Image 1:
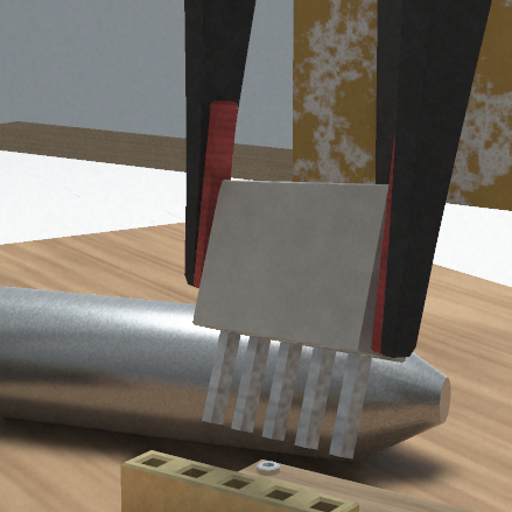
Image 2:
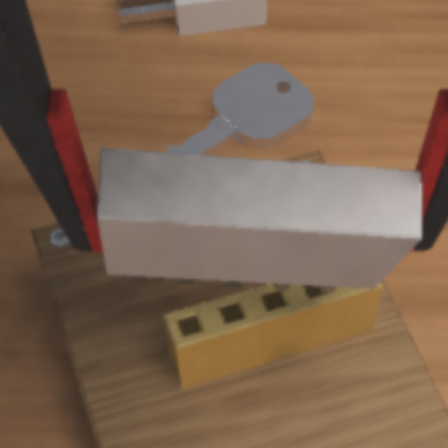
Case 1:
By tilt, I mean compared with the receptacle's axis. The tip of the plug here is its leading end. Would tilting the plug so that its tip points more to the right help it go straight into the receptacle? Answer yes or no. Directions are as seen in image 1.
yes
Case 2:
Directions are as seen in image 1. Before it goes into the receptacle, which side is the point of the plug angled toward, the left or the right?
It's angled toward the left.
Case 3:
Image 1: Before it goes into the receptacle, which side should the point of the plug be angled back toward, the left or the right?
It should be angled back toward the right.
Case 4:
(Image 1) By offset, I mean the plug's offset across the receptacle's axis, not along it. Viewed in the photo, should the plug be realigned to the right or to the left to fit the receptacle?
Left
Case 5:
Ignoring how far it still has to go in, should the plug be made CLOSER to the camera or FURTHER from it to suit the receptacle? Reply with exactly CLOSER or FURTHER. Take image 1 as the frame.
FURTHER
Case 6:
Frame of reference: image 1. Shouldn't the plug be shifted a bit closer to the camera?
No
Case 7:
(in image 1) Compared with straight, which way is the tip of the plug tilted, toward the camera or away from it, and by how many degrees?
Toward the camera, 17°
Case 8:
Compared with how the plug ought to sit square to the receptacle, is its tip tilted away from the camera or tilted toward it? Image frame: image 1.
Toward it
